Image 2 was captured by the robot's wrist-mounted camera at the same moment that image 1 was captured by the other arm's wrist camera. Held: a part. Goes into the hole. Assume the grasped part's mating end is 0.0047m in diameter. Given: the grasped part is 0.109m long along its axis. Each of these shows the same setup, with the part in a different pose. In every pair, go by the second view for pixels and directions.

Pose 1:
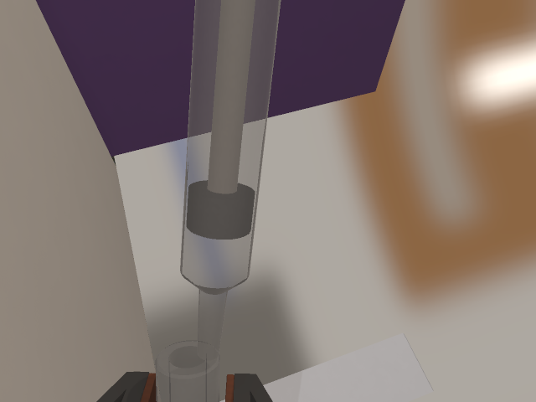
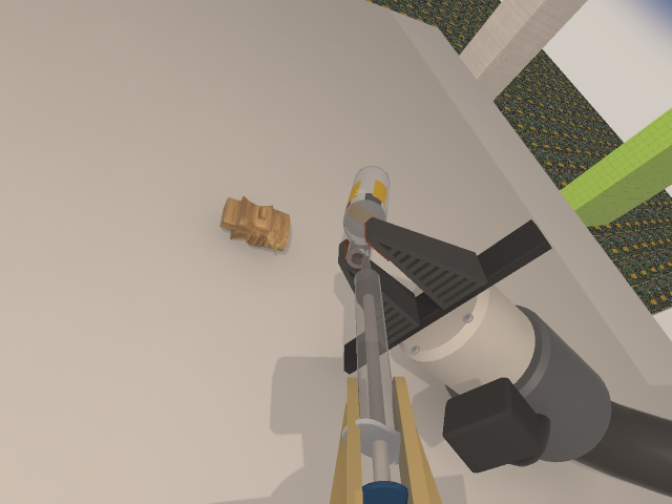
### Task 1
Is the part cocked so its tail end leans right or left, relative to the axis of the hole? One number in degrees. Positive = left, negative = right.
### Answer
-7
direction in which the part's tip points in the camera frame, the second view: [0.02, -0.53, 0.85]

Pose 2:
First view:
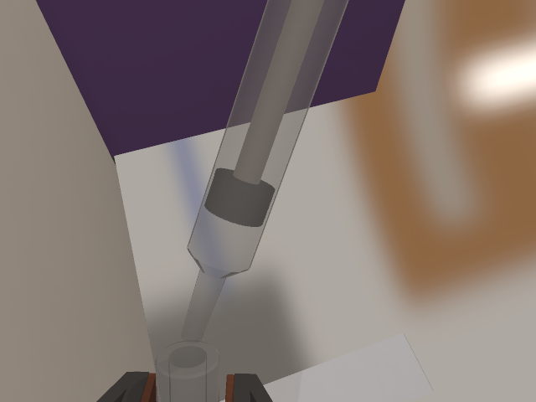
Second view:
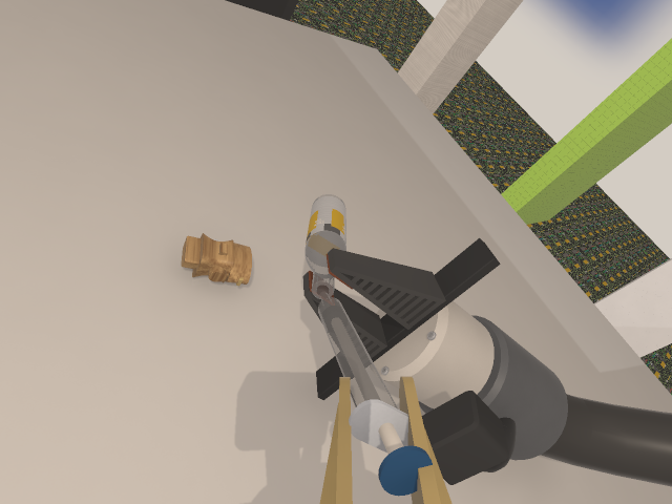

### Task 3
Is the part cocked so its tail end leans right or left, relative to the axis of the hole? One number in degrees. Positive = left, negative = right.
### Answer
-12

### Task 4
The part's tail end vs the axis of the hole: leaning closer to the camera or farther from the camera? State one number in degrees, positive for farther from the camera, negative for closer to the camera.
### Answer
-13
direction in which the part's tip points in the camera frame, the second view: [-0.21, -0.29, 0.93]

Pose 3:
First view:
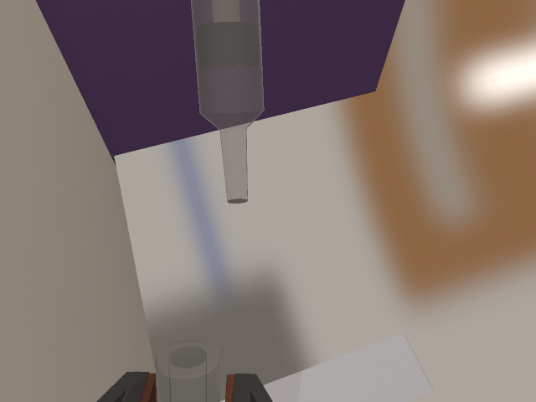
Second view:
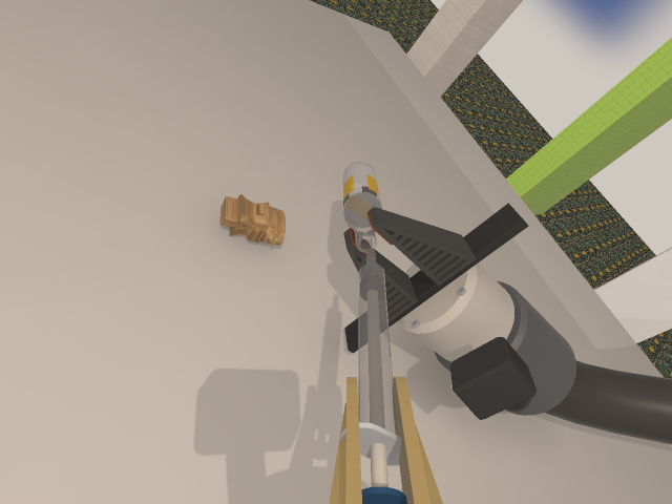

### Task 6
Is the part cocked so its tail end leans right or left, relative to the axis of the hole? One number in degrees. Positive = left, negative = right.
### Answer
3

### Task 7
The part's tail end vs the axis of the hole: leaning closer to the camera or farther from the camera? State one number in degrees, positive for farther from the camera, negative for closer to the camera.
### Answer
4
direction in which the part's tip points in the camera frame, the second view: [0.05, -0.57, 0.82]

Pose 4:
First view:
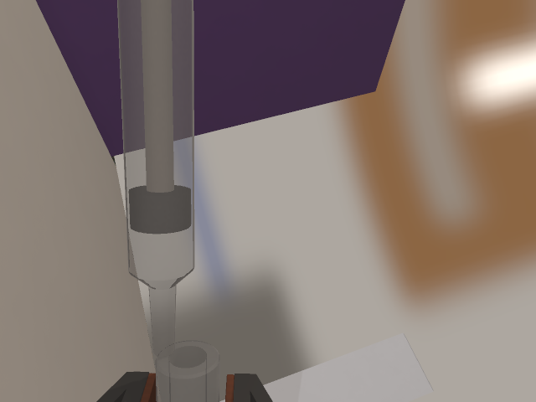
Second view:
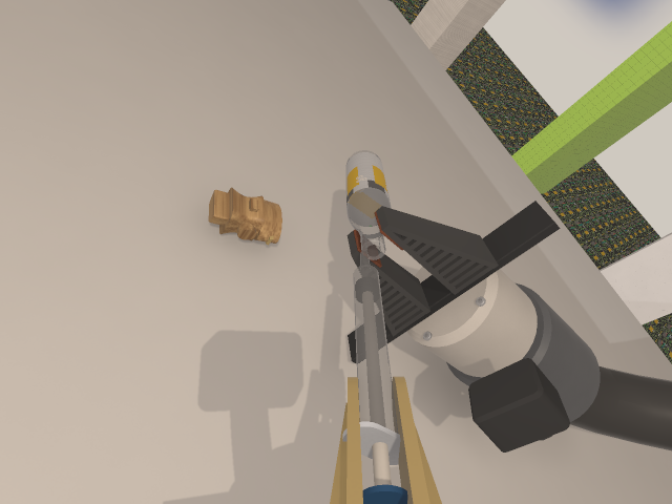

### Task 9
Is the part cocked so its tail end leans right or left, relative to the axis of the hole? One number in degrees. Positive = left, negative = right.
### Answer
0

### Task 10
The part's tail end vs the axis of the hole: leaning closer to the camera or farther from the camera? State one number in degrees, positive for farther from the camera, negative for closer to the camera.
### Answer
0
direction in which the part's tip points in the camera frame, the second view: [0.01, -0.56, 0.83]
